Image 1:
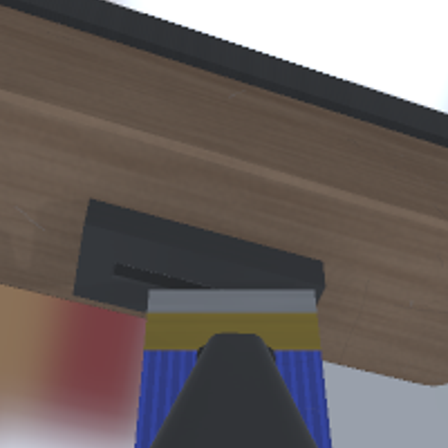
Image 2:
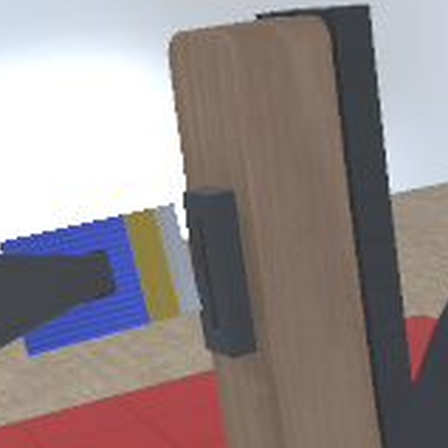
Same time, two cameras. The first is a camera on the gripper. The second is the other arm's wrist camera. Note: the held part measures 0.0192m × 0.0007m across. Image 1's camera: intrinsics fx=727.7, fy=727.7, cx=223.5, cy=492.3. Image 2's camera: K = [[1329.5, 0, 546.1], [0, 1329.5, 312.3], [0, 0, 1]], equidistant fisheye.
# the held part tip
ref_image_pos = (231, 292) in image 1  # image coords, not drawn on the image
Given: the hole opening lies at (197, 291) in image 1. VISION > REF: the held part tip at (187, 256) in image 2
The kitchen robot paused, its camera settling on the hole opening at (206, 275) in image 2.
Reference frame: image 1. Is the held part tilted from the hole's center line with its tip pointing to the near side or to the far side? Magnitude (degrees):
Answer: 0°

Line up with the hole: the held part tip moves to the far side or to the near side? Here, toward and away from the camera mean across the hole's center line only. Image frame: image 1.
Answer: far side

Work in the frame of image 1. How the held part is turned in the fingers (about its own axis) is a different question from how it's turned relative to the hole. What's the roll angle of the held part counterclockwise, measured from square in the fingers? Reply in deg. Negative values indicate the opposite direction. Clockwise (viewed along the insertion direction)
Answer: 0

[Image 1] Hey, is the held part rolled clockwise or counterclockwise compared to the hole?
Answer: counterclockwise

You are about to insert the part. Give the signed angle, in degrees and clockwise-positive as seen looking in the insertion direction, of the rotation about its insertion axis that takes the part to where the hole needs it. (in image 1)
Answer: +16°

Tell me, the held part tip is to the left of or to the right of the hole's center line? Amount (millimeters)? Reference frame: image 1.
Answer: right, 4.0 mm
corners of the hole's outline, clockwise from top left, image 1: (115, 264), (279, 306), (274, 316), (113, 276)
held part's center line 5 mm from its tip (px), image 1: (232, 321)
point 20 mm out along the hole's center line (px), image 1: (190, 414)
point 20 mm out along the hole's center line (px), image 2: (103, 303)
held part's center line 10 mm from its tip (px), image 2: (135, 268)
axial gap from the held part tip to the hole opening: 2.0 mm
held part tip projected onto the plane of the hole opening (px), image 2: (196, 253)
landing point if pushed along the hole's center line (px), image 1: (231, 281)
